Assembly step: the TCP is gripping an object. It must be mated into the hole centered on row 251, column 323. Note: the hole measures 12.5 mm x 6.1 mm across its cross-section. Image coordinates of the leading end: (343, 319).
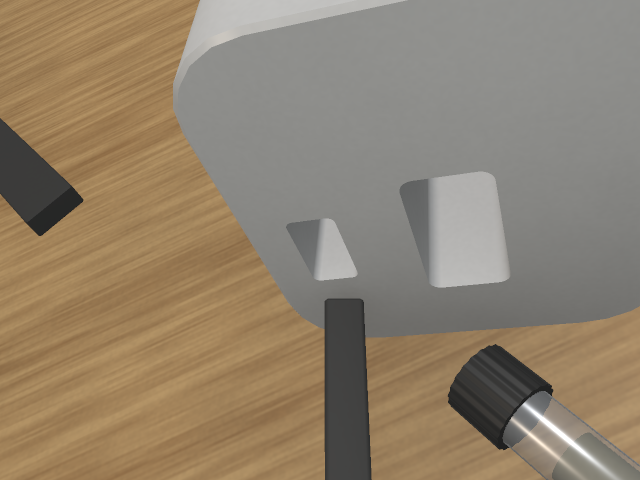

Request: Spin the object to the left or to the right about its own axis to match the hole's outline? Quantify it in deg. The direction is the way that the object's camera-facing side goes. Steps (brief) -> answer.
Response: Across its leading end, its midline runs from (324, 319) to (361, 319)
Matched to the hole, that would run from (325, 322) to (361, 316)
So it's rolled about 17° to the right
=> Left, 17 degrees
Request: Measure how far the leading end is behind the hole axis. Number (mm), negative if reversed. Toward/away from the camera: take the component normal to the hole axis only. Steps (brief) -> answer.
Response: Leading end at (343, 319), hole at (323, 251)
Gap along the axis ≈ 1.3 mm
Pushed straight in, it lands at (343, 311)
Its miss has a component of 57.7 px away from the viewer
Scale that way ≈ 4.14 px/mm
Offset = 57.7 / 4.14 = 13.9 mm
=> 13.9
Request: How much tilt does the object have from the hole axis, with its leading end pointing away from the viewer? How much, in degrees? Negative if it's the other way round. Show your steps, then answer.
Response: Leading end at (343, 319)
20 mm back along its center line: (346, 459)
If it were straight, that would be at (332, 459)
The difference has a component of 0.6 px toward the viewer
At about 2.87 px/mm, that's 0.6 / 2.87 = 0.2 mm
Its tail end leans asin(0.2 / 20) = 1° that way, so its leading end points away from the viewer
=> 1
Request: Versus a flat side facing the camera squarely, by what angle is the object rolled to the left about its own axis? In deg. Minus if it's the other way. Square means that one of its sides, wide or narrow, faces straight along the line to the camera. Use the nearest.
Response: -2
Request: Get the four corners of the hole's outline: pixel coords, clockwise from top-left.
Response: (283, 223), (332, 217), (359, 276), (315, 281)
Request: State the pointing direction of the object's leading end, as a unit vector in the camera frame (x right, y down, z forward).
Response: [0.00, -0.79, 0.61]
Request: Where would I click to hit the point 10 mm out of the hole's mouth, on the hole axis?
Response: (316, 319)
